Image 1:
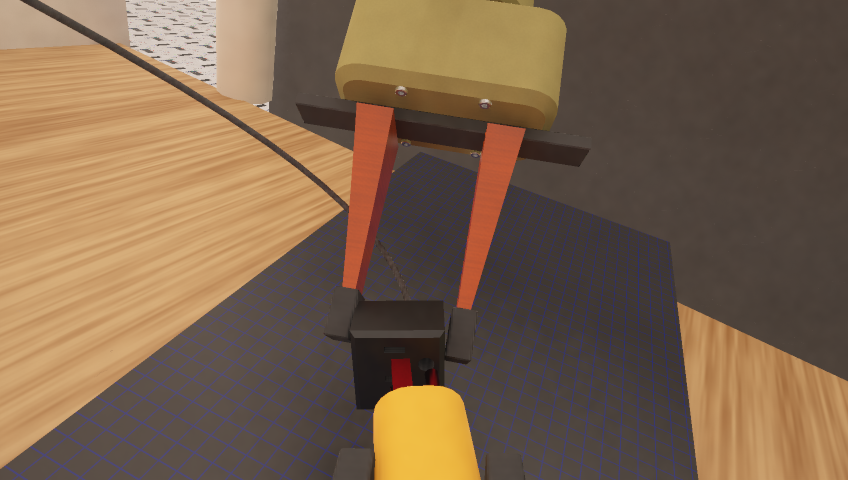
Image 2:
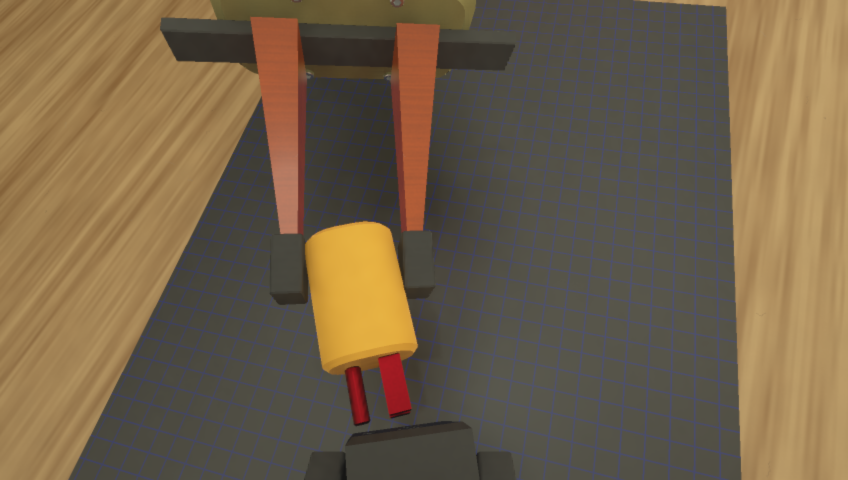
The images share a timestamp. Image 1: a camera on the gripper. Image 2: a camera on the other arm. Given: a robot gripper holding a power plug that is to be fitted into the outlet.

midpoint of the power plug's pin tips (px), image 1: [414, 373]
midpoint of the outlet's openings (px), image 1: [409, 364]
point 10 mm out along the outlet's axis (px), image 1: [408, 384]
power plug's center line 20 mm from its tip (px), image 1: [419, 419]
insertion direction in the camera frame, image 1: [0.00, -0.41, 0.91]
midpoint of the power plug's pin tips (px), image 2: [382, 419]
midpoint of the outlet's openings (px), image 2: [390, 430]
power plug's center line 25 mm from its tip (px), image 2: [366, 334]
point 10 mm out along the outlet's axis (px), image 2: [387, 393]
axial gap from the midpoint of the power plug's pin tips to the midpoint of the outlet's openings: 3 mm
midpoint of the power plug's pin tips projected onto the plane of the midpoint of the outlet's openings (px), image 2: [383, 431]
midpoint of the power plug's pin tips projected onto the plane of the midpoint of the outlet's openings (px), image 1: [414, 367]
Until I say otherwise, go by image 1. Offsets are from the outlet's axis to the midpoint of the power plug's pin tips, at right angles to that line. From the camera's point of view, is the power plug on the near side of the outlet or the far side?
The far side.
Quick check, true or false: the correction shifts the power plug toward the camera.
True
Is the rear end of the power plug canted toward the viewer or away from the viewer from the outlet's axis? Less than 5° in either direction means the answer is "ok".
ok
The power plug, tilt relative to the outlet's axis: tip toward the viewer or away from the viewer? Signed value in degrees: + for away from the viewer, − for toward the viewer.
-3.9
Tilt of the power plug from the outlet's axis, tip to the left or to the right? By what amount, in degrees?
left, 6.4°
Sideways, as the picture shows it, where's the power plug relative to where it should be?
Too far right
